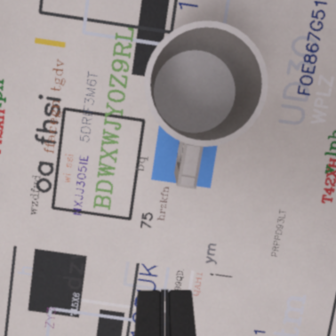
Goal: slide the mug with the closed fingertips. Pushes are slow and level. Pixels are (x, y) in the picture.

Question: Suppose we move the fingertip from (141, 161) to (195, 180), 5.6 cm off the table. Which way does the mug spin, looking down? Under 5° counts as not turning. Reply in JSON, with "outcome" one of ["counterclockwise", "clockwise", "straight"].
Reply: {"outcome": "counterclockwise"}
